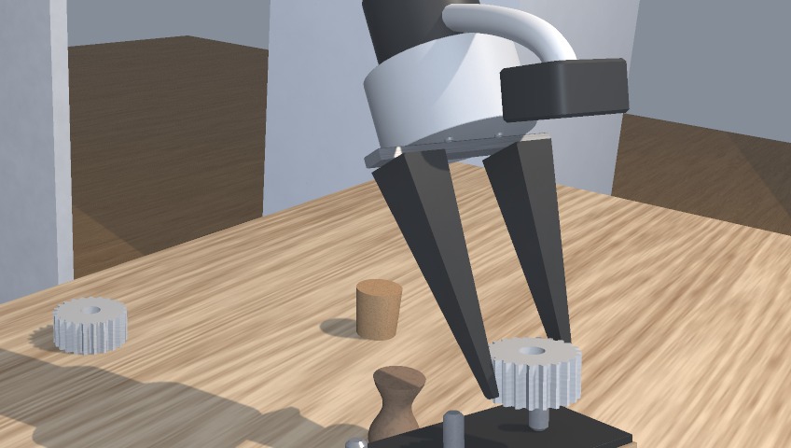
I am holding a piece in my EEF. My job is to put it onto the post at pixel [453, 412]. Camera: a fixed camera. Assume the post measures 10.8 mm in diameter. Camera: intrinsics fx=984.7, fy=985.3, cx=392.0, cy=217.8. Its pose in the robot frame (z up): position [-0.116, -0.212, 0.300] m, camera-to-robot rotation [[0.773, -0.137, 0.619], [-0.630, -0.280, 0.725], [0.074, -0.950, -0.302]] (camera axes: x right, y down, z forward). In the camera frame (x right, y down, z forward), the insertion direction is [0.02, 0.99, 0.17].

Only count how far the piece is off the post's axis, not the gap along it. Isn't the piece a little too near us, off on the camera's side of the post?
Yes
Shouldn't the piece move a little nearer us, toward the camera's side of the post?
No
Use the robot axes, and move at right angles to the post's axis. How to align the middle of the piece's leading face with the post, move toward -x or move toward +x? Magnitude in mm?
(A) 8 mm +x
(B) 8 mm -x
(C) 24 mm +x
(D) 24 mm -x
D
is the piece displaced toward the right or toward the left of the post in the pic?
toward the right
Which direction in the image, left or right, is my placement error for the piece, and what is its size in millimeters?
Right, 39 mm
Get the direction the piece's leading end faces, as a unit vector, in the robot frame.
[-0.01, -0.16, -0.99]
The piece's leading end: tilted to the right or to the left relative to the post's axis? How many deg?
0°
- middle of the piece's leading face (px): (531, 392)
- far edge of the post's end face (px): (453, 410)
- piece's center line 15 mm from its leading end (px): (531, 364)
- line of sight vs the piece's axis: 70°
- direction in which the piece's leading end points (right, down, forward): [0.02, 0.99, 0.17]
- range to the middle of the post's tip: 51.5 cm
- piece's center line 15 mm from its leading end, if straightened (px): (531, 364)
